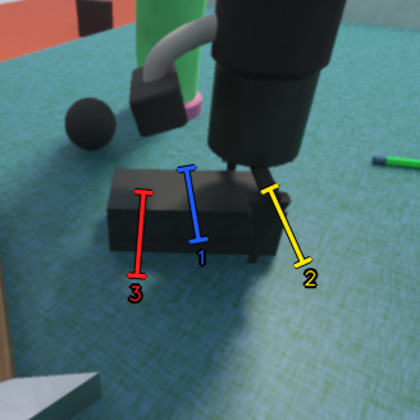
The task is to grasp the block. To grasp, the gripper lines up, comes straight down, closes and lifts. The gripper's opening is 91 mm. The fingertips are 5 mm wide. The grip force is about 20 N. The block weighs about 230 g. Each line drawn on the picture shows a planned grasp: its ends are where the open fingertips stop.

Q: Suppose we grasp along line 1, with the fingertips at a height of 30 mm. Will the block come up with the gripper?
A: Yes
